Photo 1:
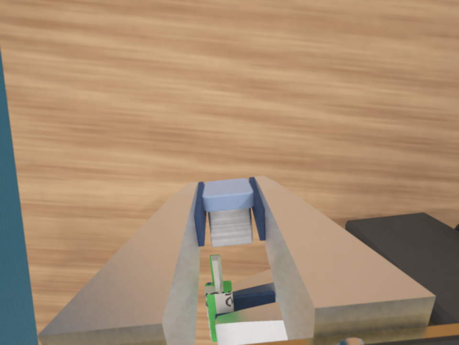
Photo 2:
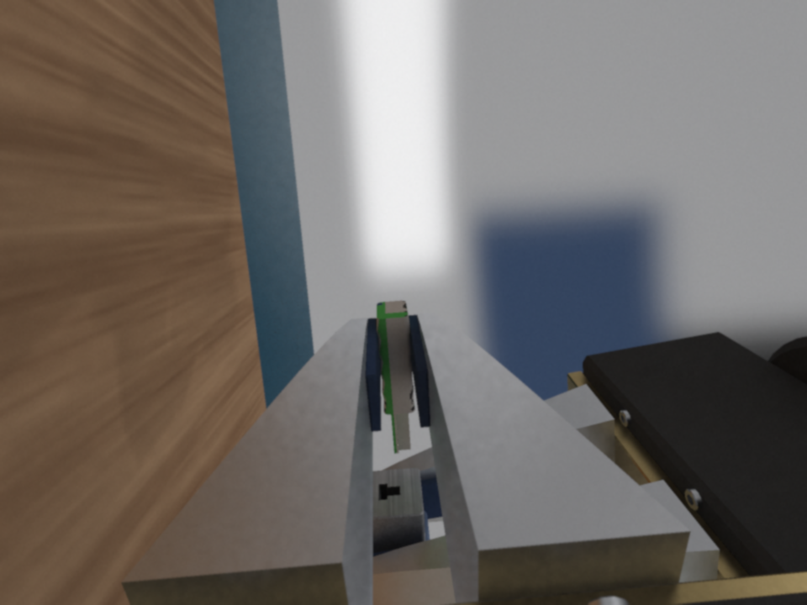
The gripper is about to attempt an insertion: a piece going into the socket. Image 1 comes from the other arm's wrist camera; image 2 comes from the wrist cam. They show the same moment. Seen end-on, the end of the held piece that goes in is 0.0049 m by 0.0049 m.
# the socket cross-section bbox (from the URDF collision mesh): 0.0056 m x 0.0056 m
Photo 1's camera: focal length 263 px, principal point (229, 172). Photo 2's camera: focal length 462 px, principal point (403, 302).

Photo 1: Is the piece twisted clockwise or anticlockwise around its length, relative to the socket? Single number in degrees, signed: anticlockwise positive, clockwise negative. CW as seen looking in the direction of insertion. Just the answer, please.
1
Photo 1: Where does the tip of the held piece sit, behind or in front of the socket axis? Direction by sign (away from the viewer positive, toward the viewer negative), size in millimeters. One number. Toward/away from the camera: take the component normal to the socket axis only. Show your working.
Photo 1: tip at (214, 257), socket at (231, 235)
Photo 2: tip at (402, 447), socket at (389, 491)
Let g be the gap along the axis, d the offset away from photo 1's camera, and s the offset to the right in photo 1
s ≈ -8.7 mm
In photo 1 it looks 9.0 mm out along the axis: 0.88 g - 0.48 d - 0.02 s = 9.0
In photo 2 it looks 4.9 mm across the axis (right is positive): -1.0 d - 0.09 s = 4.9
Solving: g = 7.8 mm, d = -4.1 mm
Answer: -4.1
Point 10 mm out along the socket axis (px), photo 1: (233, 254)
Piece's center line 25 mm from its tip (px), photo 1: (219, 303)
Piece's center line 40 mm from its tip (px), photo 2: (392, 322)
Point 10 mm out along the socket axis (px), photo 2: (386, 462)
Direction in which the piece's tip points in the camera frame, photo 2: [0.06, 0.93, 0.36]
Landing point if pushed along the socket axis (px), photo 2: (403, 469)
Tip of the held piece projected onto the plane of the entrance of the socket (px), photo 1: (213, 242)
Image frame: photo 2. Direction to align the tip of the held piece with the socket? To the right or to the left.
Left
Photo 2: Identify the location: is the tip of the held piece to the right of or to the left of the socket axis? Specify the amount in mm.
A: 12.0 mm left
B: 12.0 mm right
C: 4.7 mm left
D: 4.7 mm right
D
